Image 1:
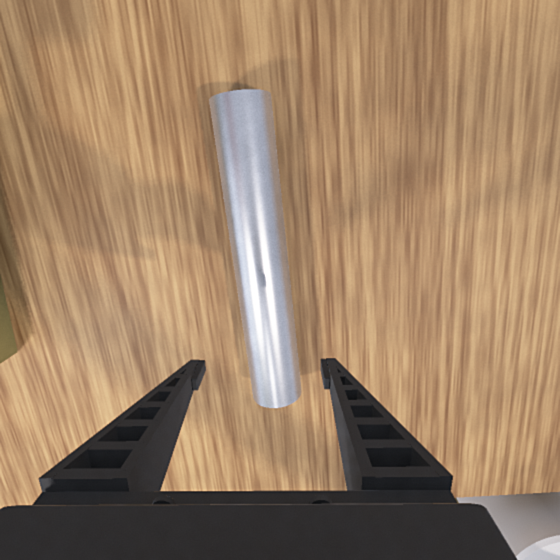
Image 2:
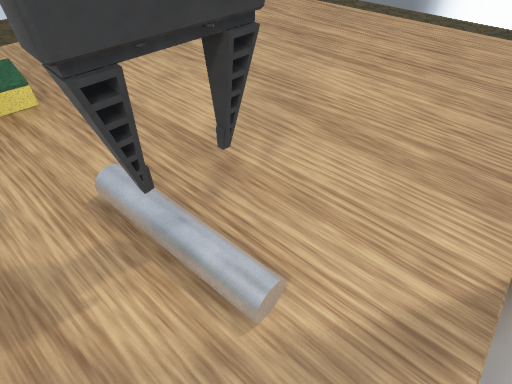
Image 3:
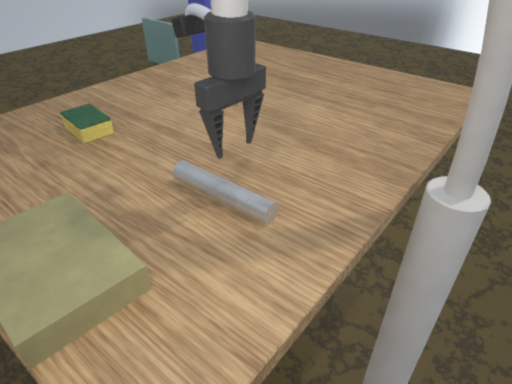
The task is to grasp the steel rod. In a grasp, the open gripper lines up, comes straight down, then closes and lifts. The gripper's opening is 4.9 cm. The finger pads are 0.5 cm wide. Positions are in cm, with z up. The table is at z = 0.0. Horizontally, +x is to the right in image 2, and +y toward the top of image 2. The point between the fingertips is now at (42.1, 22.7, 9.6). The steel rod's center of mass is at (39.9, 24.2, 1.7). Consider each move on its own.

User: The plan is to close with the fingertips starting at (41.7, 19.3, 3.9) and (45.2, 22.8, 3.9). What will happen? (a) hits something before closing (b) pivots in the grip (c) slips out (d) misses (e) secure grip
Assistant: d

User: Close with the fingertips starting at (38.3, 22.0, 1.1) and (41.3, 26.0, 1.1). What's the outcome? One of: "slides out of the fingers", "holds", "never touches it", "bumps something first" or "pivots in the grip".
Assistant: holds

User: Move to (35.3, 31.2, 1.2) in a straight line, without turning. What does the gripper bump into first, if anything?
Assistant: The steel rod

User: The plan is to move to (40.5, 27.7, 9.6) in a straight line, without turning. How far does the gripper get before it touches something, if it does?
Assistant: All the way
